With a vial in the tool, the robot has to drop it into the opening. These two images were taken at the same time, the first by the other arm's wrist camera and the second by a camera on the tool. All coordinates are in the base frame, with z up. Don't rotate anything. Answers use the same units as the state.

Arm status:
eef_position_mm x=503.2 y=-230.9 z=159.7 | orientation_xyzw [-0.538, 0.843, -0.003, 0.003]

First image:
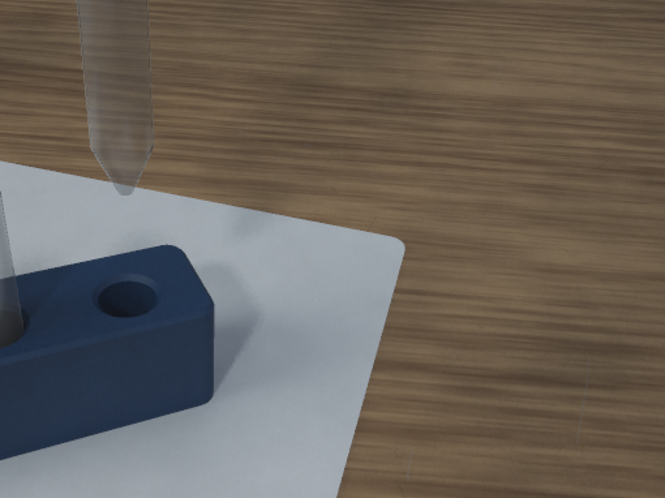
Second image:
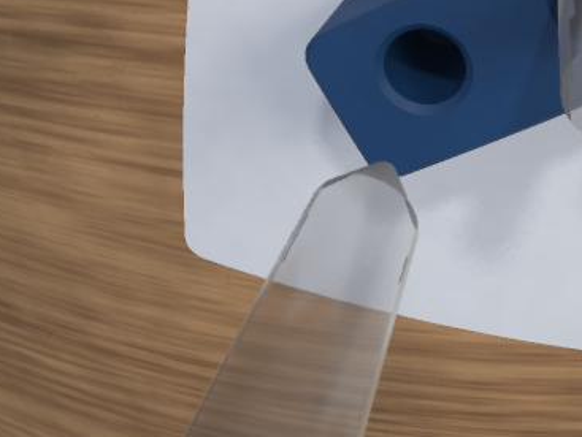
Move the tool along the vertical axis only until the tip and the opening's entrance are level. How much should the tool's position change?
x=0.0 y=0.0 z=-41.7
